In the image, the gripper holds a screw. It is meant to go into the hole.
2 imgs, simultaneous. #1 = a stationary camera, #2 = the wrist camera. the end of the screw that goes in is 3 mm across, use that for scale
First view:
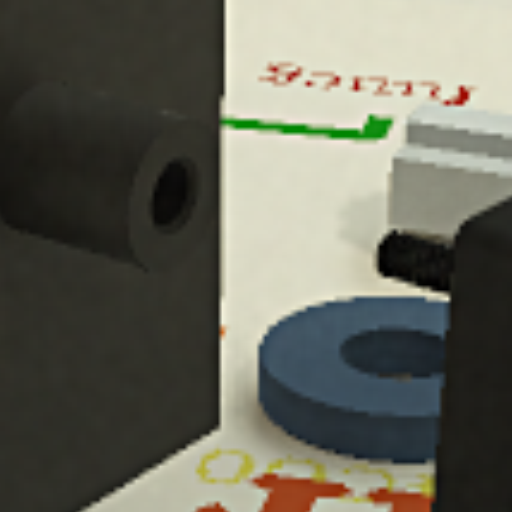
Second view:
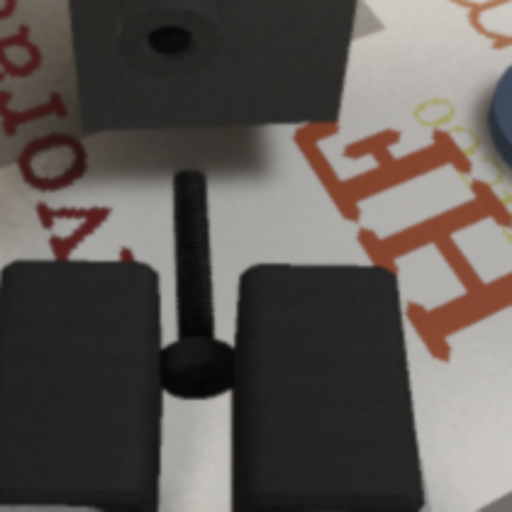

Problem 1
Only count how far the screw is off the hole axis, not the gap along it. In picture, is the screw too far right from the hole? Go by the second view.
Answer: Yes

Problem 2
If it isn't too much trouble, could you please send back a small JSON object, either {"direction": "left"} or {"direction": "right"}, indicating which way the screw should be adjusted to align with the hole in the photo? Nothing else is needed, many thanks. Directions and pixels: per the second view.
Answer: {"direction": "left"}

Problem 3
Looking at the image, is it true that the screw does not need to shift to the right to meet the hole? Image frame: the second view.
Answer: Yes
